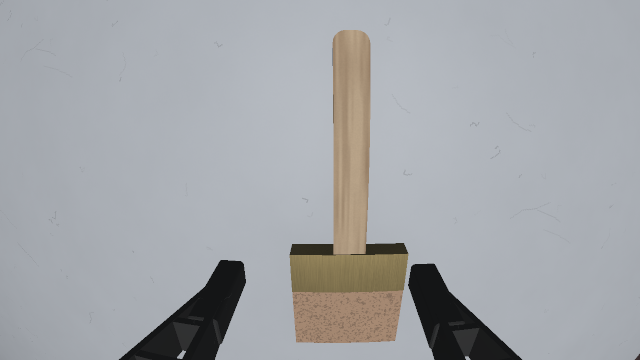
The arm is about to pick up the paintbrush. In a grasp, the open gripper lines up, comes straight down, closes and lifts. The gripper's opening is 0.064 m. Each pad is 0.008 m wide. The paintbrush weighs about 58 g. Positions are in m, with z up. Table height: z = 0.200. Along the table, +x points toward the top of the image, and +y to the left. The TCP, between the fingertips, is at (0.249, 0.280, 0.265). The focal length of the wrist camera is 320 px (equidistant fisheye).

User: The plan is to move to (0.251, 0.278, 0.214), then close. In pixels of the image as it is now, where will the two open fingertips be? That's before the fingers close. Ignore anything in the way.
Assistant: (270, 216) and (391, 218)

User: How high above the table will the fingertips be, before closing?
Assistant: 0.014 m

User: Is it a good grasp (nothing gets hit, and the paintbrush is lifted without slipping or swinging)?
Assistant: No.

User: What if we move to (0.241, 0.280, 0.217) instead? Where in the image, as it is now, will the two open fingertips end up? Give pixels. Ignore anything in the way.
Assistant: (267, 236) and (388, 238)

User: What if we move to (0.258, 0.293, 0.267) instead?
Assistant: (209, 254) and (379, 260)

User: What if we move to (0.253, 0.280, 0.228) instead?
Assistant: (262, 225) and (393, 227)

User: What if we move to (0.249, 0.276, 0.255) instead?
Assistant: (260, 259) and (413, 261)

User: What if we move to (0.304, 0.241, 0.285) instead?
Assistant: (353, 139) and (552, 149)

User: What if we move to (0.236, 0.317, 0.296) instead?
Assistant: (137, 335) and (310, 358)

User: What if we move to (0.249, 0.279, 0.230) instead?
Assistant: (264, 233) and (395, 235)
